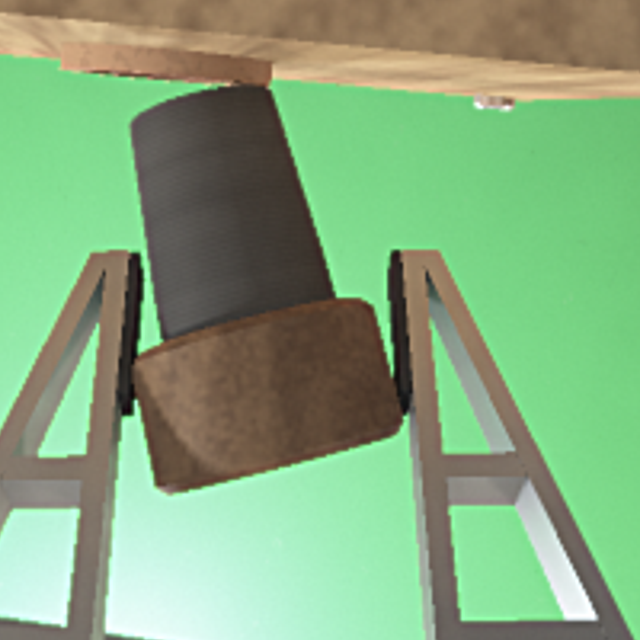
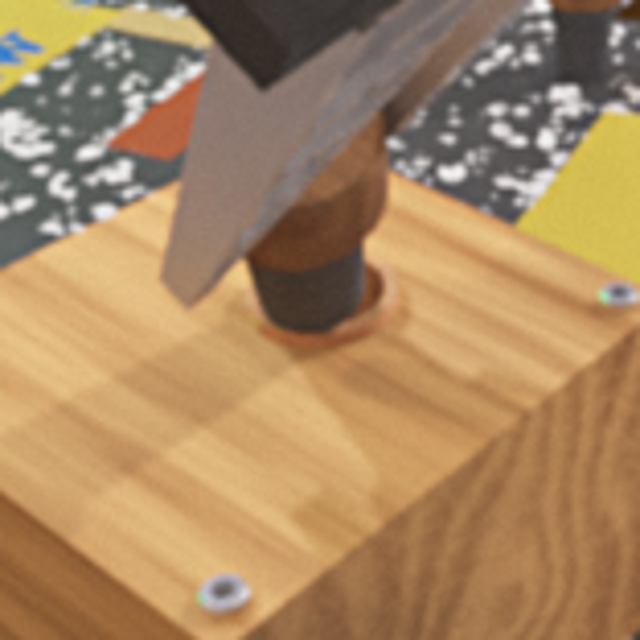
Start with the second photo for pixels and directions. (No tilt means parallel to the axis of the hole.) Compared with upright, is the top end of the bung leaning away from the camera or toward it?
toward
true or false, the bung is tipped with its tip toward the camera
false
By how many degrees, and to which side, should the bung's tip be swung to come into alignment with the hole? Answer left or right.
2 degrees, left
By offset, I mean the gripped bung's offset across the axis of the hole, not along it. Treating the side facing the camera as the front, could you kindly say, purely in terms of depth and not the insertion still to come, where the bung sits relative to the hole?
In front of it
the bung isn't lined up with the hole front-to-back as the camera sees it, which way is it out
forward, toward the camera
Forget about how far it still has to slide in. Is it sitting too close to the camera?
Yes
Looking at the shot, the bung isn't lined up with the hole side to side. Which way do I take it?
Right
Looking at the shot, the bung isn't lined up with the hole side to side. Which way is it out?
Left
